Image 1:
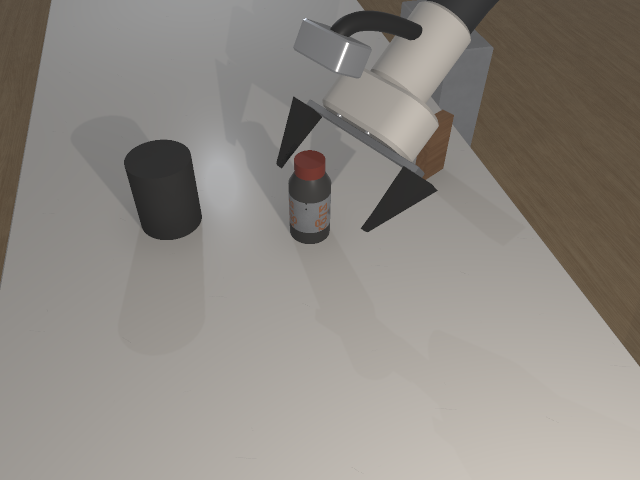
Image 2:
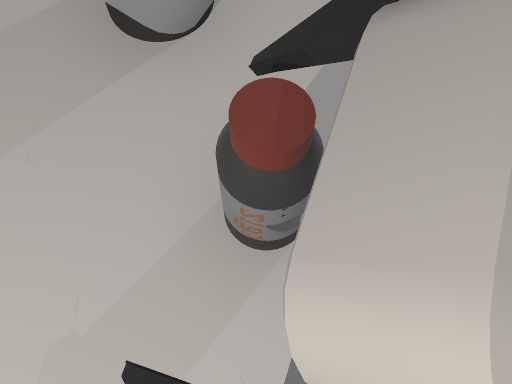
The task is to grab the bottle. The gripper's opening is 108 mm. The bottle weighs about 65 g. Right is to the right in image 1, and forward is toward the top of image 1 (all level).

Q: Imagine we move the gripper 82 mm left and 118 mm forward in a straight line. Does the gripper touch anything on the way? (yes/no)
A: yes
